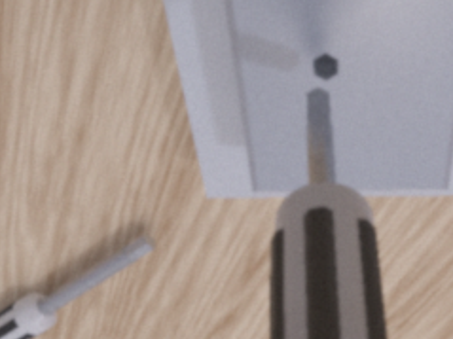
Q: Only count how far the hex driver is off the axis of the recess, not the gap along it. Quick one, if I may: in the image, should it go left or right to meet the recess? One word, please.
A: right
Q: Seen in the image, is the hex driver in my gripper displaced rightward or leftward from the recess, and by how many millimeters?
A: Leftward, 1.5 mm
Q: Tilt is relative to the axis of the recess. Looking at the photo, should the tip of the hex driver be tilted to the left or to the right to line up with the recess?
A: To the right.
